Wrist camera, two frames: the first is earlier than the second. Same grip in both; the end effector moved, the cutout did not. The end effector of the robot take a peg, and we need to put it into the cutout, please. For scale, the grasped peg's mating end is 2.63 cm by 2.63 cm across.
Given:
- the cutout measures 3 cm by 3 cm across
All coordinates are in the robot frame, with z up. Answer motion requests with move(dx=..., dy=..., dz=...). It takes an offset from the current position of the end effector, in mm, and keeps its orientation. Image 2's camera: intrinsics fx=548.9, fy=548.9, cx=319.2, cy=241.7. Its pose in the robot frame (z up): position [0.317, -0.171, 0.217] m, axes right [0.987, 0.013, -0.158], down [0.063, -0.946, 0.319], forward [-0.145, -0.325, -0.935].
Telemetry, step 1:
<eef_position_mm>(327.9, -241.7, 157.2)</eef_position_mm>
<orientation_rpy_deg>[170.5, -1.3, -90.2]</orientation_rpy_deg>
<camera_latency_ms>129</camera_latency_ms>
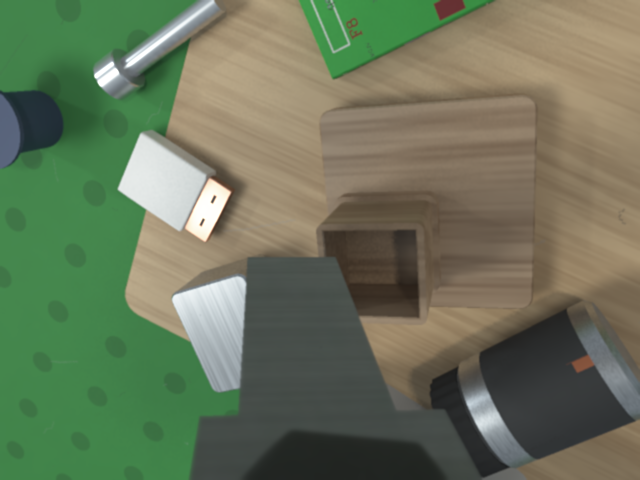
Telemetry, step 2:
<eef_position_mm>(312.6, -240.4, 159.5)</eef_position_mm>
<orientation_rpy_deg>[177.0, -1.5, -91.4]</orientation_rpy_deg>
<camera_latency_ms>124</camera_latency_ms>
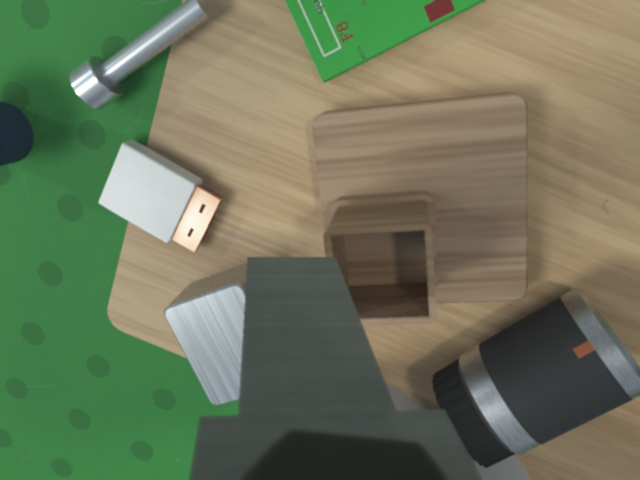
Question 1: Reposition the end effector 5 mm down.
move(dx=0.0, dy=0.0, dz=-5.0)

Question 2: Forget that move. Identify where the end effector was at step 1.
(327.9, -241.7, 157.2)

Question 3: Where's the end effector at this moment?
(312.6, -240.4, 159.5)
